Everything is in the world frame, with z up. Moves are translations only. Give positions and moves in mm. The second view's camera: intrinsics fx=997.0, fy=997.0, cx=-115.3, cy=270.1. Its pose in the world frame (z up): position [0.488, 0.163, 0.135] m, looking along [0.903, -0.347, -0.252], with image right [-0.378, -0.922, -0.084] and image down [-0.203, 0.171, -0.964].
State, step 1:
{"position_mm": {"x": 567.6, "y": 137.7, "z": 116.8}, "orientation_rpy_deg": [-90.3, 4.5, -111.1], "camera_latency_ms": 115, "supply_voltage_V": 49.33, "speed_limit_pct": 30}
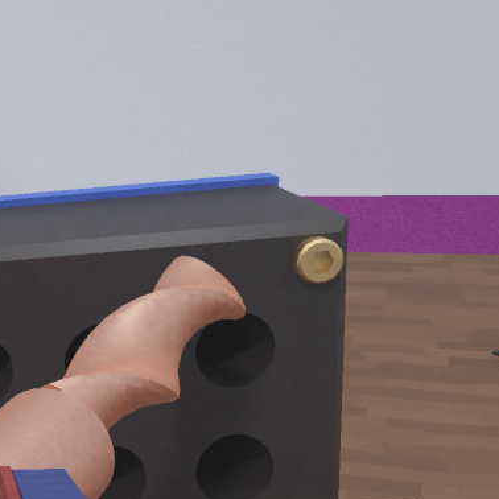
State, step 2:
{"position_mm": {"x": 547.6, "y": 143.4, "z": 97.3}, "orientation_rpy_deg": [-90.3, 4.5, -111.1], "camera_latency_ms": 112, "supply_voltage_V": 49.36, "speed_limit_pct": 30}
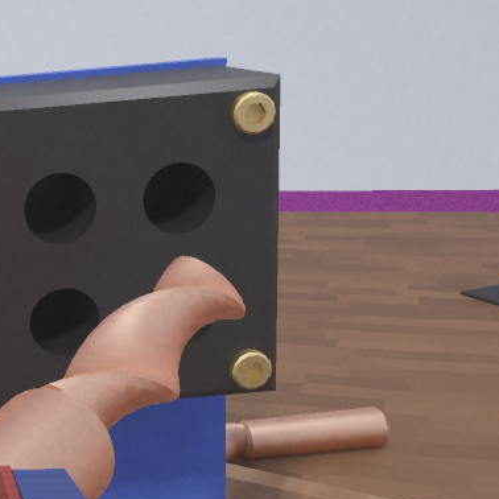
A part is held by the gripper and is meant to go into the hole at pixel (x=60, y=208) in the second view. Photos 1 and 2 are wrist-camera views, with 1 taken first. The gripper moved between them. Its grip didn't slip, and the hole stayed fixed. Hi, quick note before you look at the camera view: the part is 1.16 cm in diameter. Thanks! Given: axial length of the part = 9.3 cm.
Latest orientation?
[-90.3, 4.5, -111.1]

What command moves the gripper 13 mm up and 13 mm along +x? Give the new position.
{"x": 560.6, "y": 143.4, "z": 110.3}
